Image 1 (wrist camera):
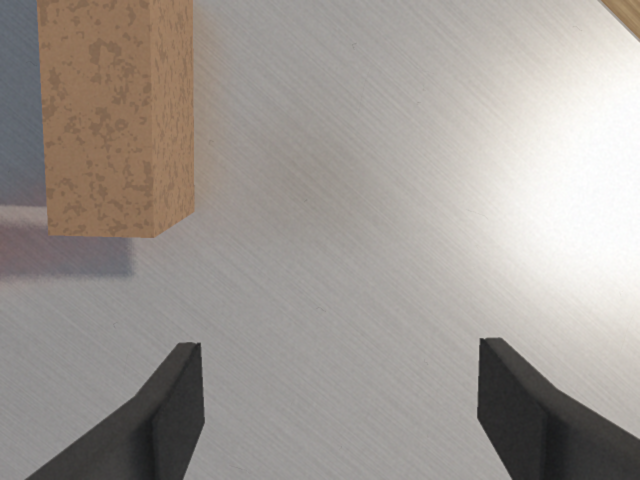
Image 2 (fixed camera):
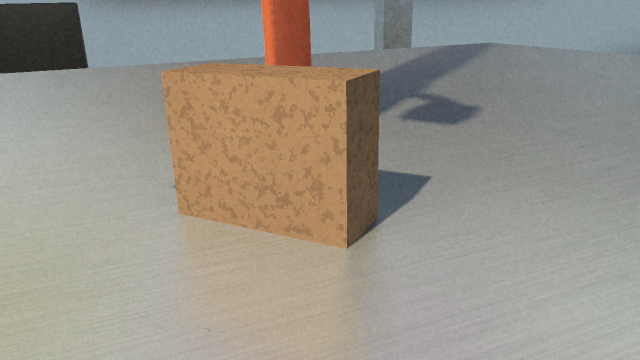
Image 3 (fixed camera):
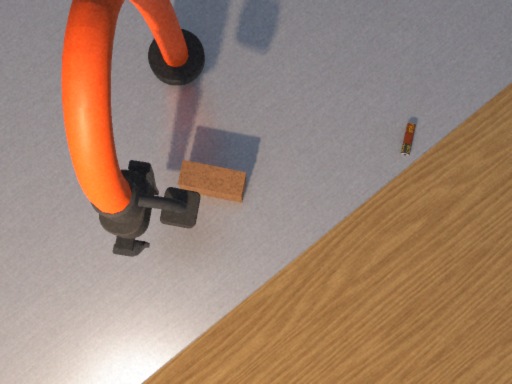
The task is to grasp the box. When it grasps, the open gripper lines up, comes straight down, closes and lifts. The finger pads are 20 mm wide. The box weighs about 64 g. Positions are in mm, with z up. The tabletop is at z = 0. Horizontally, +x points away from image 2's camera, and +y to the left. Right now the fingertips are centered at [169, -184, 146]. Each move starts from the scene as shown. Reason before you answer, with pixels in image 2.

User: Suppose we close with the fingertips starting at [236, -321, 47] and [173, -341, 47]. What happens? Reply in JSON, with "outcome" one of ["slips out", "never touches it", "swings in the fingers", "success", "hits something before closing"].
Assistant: Open fingertips: [348, 112] and [405, 143]
Their height above the table: 47 mm
Way in: clear.
The fingers overlap it by 26 mm from their tips.
They meet a corner or a slope.
That's too steep for friction to hold.
Answer: {"outcome": "slips out"}

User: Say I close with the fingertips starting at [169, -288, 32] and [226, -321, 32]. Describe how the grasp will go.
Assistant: Open fingertips: [277, 184] and [350, 145]
Their height above the table: 32 mm
Way in: clear.
The fingers overlap it by 41 mm from their tips.
Width at the pads: 36 mm
Once gripped, the pads press on it head-on.
Weight: about 64 g
Center of mass: [272, 146], 26 mm horizontally from the middle of where it's gripped
The pads can hold that.
Answer: It's held firmly, and lifts cleanly.

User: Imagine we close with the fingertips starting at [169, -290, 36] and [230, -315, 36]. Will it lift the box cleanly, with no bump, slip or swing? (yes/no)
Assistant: Open fingertips: [282, 176] and [337, 136]
Their height above the table: 36 mm
Way in: clear.
The fingers overlap it by 37 mm from their tips.
Width at the pads: 38 mm
Once gripped, the pads press on it head-on.
Weight: about 64 g
Center of mass: [272, 146], 23 mm horizontally from the middle of where it's gripped
The pads can hold that.
Answer: yes

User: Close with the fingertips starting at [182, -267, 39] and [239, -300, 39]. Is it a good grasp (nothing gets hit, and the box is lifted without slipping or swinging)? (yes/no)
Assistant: Open fingertips: [230, 158] and [309, 126]
Their height above the table: 39 mm
Way in: clear.
The fingers overlap it by 33 mm from their tips.
Width at the pads: 37 mm
Once gripped, the pads press on it head-on.
Weight: about 64 g
Center of mass: [272, 146], 1 mm horizontally from the middle of where it's gripped
The pads can hold that.
Answer: yes

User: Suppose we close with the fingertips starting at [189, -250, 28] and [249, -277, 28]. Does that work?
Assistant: Open fingertips: [196, 179] and [270, 142]
Their height above the table: 28 mm
Way in: clear.
The fingers overlap it by 45 mm from their tips.
Width at the pads: 37 mm
Once gripped, the pads press on it head-on.
Weight: about 64 g
Center of mass: [272, 146], 20 mm horizontally from the middle of where it's gripped
The pads can hold that.
Answer: Yes.

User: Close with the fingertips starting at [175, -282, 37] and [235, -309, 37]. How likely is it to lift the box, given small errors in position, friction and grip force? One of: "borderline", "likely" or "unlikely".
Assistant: Open fingertips: [263, 168] and [327, 132]
Their height above the table: 37 mm
Way in: clear.
The fingers overlap it by 36 mm from their tips.
Width at the pads: 37 mm
Once gripped, the pads press on it head-on.
Weight: about 64 g
Center of mass: [272, 146], 14 mm horizontally from the middle of where it's gripped
The pads can hold that.
Answer: likely
